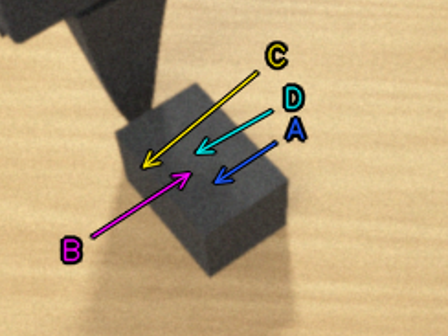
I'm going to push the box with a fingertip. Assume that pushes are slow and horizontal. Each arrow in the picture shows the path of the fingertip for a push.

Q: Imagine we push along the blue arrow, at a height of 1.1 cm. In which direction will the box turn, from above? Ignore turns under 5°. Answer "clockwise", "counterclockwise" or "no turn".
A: no turn
